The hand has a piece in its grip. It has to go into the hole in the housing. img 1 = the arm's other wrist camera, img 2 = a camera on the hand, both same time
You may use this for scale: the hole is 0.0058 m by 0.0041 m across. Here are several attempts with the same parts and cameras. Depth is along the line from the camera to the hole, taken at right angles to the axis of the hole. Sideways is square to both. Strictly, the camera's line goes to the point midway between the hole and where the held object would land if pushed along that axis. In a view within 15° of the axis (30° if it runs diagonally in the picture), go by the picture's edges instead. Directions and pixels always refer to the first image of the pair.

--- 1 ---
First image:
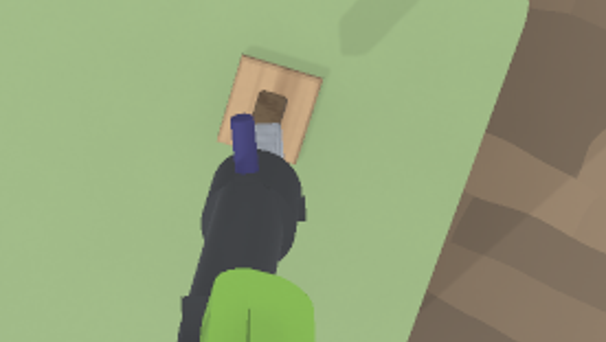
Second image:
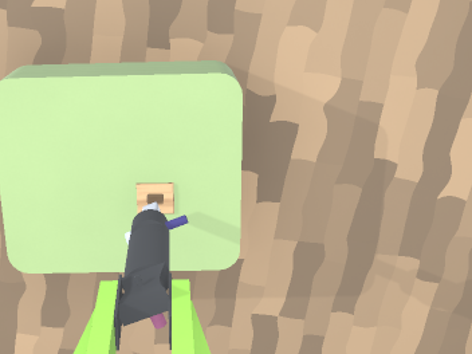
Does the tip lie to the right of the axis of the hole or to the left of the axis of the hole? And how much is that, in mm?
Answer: 1.0 mm right

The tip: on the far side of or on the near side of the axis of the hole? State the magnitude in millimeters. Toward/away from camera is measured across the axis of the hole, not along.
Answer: 1.3 mm to the far side

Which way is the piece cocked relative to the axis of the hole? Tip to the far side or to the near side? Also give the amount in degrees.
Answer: 0 degrees

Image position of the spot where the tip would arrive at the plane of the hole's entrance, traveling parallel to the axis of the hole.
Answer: x=273, y=122

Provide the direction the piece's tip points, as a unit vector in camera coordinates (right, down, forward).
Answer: [0.10, -0.42, 0.90]

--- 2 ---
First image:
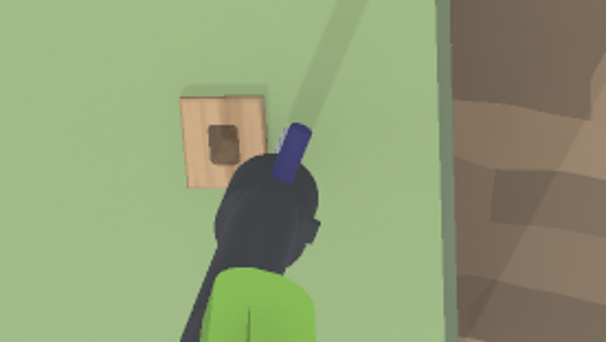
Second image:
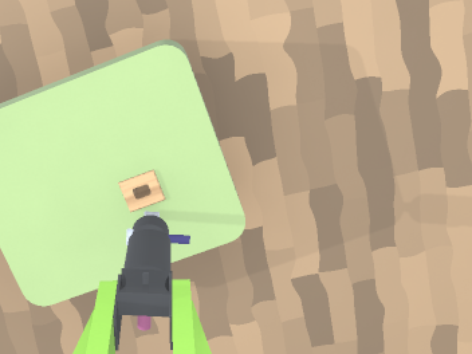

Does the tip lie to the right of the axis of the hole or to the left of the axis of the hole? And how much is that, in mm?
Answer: 8.2 mm right

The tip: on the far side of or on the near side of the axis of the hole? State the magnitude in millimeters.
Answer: 3.8 mm to the near side

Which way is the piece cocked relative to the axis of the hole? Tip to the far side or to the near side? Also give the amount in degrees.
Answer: 0 degrees

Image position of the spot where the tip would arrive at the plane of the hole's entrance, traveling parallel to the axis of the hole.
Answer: x=291, y=143

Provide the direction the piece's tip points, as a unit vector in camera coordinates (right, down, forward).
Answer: [0.15, -0.40, 0.90]

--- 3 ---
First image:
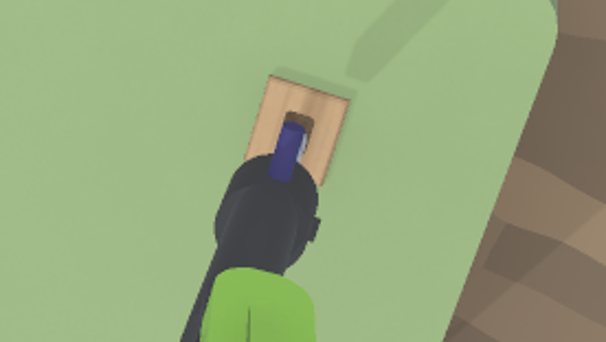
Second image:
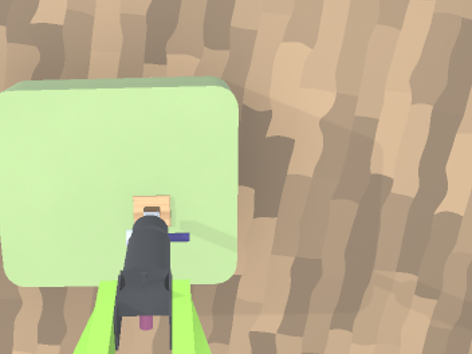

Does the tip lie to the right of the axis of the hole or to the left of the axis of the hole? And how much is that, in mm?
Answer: 0.0 mm

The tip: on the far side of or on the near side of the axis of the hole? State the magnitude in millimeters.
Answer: 0.0 mm

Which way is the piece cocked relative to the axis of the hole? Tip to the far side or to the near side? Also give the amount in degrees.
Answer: 0 degrees

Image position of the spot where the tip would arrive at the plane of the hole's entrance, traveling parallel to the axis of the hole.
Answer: x=295, y=133

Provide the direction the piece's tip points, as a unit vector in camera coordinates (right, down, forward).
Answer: [0.15, -0.40, 0.90]

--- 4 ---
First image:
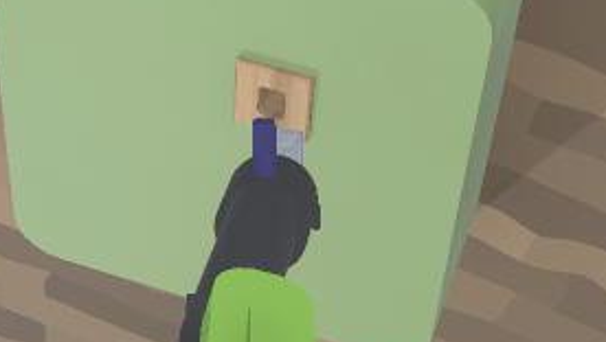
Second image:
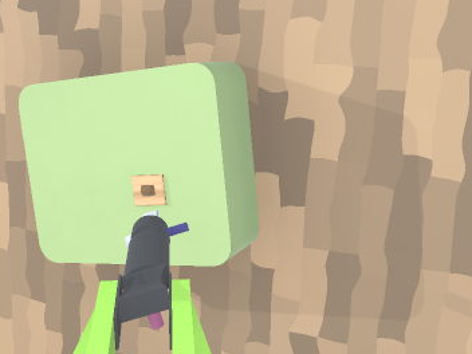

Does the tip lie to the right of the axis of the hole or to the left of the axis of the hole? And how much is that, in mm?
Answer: 4.8 mm right

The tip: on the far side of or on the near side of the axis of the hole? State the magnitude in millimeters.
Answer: 9.2 mm to the near side

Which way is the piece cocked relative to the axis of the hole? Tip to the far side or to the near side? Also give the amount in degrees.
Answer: 27 degrees to the far side

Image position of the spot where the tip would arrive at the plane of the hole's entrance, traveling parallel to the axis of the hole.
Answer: x=321, y=78

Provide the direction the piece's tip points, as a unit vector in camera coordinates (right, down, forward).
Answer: [0.15, -0.40, 0.90]

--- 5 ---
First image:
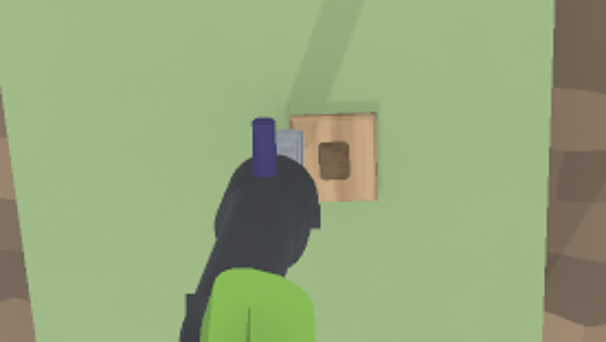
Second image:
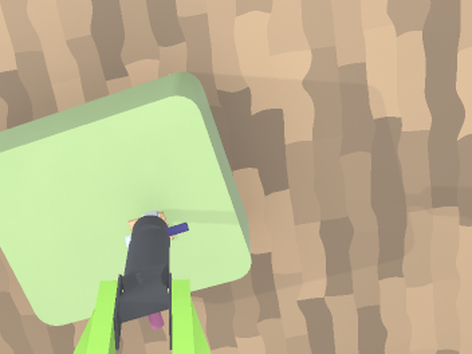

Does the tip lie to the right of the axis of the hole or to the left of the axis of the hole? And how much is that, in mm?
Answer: 5.8 mm left

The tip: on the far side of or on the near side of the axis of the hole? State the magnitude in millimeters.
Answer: 2.4 mm to the near side

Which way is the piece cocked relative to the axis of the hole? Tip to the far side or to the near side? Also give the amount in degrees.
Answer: 6 degrees to the far side

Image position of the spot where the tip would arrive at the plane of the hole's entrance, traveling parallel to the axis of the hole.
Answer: x=290, y=145

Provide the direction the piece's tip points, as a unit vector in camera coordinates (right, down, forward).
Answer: [0.15, -0.40, 0.90]

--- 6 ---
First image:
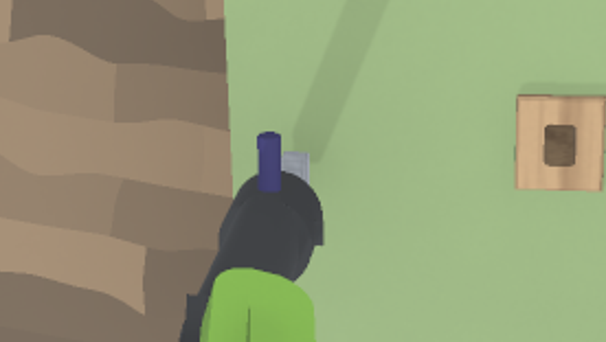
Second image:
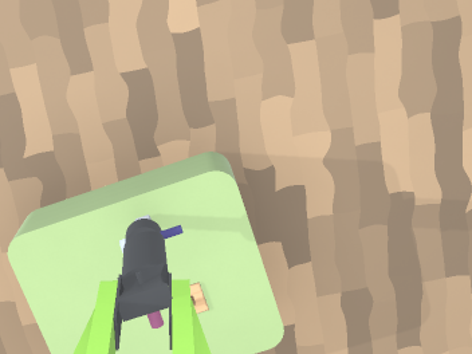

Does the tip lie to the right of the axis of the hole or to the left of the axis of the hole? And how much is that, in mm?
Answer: 33.1 mm left

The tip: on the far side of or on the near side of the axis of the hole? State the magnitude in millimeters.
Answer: 9.1 mm to the far side

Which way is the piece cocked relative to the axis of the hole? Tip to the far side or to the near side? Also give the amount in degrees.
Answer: 3 degrees to the far side

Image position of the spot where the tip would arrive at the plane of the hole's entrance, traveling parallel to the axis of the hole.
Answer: x=297, y=169

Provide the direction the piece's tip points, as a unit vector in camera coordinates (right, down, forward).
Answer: [0.16, -0.35, 0.92]
